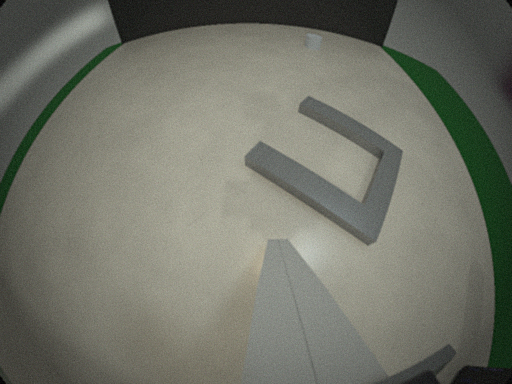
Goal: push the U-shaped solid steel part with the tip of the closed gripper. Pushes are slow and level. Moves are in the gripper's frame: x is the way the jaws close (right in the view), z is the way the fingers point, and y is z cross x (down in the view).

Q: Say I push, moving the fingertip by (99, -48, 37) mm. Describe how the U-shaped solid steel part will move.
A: It slides, and turns counterclockwise by about 20° (seen from above).

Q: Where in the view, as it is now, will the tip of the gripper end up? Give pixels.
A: (370, 179)

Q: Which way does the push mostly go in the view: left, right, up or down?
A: right

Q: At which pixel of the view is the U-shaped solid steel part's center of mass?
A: (347, 161)

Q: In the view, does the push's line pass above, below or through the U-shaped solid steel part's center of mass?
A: Below it

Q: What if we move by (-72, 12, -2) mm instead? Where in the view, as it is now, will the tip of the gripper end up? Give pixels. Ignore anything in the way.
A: (186, 257)
